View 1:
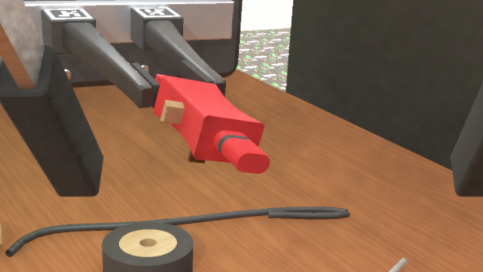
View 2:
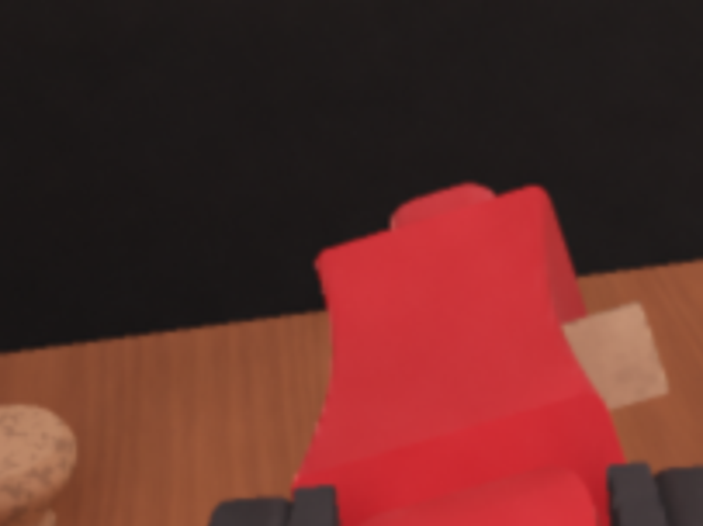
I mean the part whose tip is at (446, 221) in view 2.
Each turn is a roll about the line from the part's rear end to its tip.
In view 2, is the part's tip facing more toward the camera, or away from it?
away

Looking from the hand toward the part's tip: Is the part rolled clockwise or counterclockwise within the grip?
counterclockwise
